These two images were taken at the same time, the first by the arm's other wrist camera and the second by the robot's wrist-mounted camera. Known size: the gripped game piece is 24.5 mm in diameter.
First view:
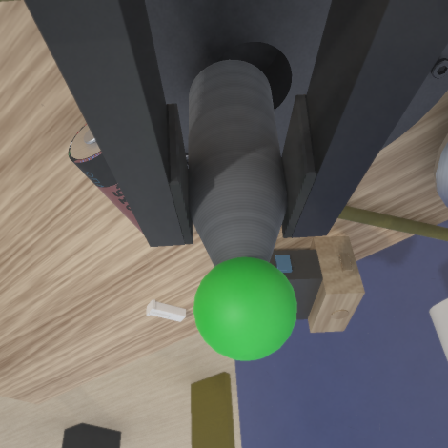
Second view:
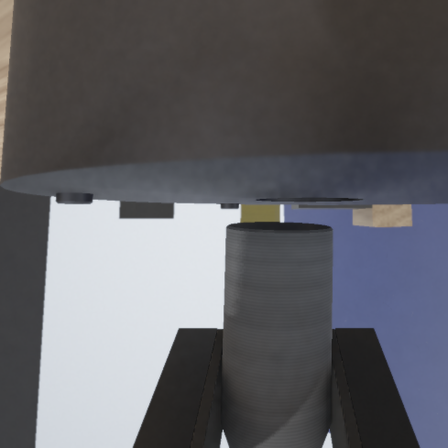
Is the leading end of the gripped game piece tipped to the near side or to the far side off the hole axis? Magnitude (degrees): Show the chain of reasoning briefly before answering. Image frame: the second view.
If it were straight, the gripped game piece would be seen about 91° from end-on
It's seen about 95° from end-on
Its rear end leans 95 - 91 = 4° to the far side, so its leading end points to the near side
So: 4° to the near side
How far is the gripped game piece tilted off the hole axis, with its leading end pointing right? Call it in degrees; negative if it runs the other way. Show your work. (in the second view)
Leading end at [279, 225]
30 mm back along its center line: [276, 359]
If it were straight, that would be at [279, 362]
The difference has a component of 3.1 px left
At about 4.47 px/mm, that's 3.1 / 4.47 = 0.7 mm
Its rear end leans asin(0.7 / 30) = 1° that way, so its leading end points right
So: 1
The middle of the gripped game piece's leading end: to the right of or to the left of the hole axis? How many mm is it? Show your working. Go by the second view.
Leading end at [279, 225], hole at [309, 199]
Gap along the axis ≈ 5.9 mm
Pushed straight in, it lands at [279, 200]
Its miss has a component of 29.6 px left
Scale that way ≈ 4.34 px/mm
Offset = 29.6 / 4.34 = 6.8 mm
So: 6.8 mm left
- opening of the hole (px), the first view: [250, 83]
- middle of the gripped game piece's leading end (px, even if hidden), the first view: [229, 98]
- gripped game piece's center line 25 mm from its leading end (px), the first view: [234, 157]
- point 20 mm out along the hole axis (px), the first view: [257, 124]
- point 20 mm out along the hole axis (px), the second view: [309, 289]
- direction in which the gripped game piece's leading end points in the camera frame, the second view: [0.02, -1.00, 0.06]
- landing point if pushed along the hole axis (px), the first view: [228, 86]
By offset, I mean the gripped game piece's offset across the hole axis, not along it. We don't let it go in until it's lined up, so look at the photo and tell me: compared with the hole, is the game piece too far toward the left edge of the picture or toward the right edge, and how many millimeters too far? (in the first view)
Toward the left edge, 6.8 mm
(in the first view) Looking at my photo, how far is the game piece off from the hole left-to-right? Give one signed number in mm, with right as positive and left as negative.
-6.8 mm
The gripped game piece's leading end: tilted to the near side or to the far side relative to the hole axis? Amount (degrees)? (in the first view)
3° to the near side
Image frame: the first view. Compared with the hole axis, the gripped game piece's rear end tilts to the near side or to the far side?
far side
